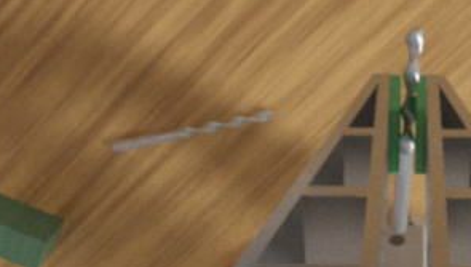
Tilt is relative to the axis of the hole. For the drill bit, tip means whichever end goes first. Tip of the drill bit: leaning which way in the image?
Left

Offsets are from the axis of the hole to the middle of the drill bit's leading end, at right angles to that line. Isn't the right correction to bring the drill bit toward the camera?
Yes

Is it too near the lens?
No

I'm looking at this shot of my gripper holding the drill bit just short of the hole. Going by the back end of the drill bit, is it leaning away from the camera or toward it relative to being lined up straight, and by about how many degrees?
Toward the camera, 7°

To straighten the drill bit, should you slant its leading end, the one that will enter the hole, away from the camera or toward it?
toward
